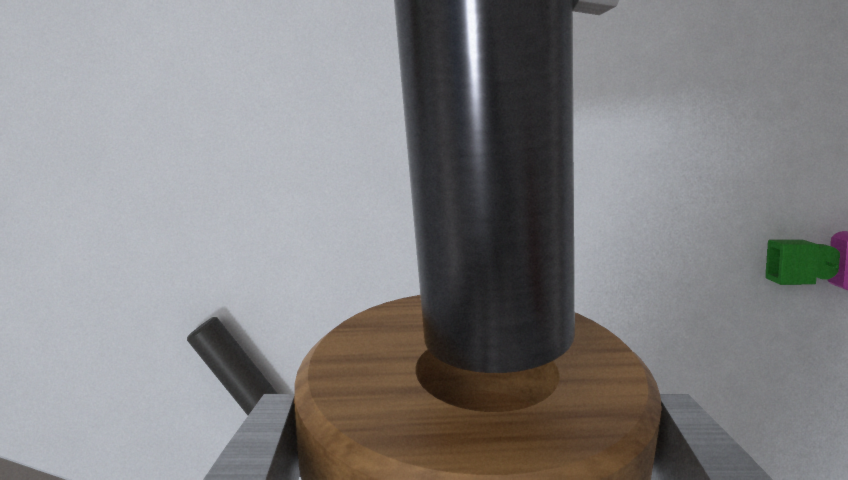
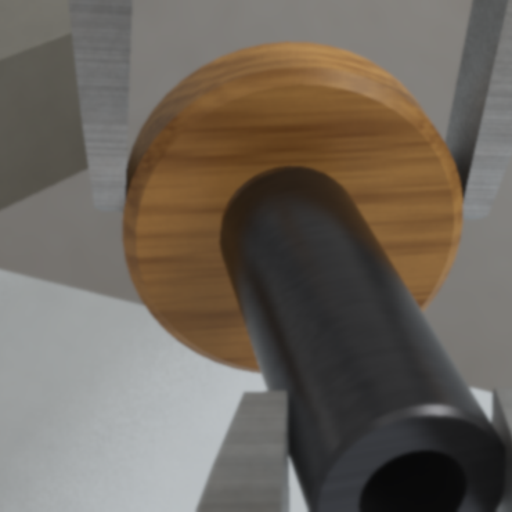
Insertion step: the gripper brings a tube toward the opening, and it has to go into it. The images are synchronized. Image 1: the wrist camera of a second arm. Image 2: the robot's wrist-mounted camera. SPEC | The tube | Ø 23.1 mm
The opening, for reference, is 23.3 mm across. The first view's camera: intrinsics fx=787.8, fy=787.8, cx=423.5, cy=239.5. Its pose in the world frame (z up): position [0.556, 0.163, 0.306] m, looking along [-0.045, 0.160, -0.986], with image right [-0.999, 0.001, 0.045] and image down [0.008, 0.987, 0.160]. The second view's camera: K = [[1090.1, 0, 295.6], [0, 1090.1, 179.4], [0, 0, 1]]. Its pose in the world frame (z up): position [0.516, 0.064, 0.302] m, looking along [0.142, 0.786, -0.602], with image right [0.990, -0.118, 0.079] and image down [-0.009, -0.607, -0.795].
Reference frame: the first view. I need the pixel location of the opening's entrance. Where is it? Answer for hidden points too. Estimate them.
(487, 370)
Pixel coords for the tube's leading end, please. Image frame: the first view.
(498, 332)
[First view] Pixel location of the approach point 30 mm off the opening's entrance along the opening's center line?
(495, 195)
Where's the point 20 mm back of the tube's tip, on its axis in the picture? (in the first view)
(492, 211)
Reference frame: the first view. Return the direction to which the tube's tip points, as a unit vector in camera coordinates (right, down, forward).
[0.08, 0.92, 0.38]
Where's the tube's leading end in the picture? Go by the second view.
(290, 234)
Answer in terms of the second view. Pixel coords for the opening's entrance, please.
(288, 228)
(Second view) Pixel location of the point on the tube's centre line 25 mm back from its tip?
(328, 315)
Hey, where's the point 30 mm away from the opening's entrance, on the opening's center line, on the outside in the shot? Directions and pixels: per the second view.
(315, 321)
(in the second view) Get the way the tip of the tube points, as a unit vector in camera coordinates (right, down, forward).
[-0.22, -0.41, 0.88]
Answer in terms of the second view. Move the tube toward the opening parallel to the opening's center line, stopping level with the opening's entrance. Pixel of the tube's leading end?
(283, 210)
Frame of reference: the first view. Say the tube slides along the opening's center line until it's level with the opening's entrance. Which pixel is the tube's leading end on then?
(496, 381)
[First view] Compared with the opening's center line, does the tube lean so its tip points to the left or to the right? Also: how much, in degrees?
5 degrees right
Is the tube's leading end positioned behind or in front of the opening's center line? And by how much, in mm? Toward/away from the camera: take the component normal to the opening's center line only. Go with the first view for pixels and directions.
3.2 mm in front
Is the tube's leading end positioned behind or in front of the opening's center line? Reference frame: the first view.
in front
